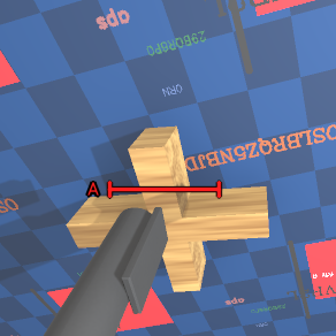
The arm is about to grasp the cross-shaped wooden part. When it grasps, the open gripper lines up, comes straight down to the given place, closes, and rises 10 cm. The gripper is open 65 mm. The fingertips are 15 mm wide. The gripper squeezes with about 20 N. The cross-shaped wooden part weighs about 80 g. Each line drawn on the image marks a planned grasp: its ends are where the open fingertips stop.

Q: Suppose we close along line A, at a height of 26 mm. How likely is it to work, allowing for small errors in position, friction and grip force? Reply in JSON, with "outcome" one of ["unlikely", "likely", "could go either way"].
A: {"outcome": "likely"}
